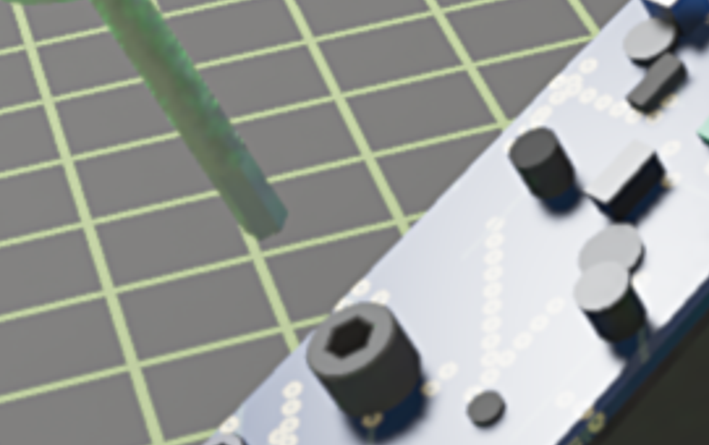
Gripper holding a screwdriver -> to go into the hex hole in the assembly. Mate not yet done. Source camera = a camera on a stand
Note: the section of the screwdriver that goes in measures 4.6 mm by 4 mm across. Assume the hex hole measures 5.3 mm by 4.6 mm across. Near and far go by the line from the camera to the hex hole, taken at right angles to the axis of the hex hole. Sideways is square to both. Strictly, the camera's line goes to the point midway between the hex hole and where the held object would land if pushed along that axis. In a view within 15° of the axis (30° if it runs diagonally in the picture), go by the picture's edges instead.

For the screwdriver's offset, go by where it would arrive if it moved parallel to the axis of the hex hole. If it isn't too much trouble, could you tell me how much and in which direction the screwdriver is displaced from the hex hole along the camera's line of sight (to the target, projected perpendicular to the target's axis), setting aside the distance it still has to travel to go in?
3 mm toward the camera
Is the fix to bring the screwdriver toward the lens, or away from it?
Away from the lens, 3 mm.
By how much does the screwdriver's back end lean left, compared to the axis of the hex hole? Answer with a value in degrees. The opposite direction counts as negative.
-1
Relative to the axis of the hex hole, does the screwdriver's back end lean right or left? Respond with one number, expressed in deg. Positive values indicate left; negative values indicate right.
-1
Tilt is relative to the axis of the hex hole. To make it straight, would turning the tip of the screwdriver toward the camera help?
Yes
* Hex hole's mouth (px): [349, 337]
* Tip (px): [268, 224]
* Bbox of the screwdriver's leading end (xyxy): [247, 206, 289, 242]
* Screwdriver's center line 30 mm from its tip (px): [130, 14]
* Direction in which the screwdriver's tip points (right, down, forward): [0.31, 0.66, 0.68]
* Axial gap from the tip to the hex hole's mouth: 20 mm
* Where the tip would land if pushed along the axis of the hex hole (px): [359, 354]
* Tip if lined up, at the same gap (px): [258, 207]
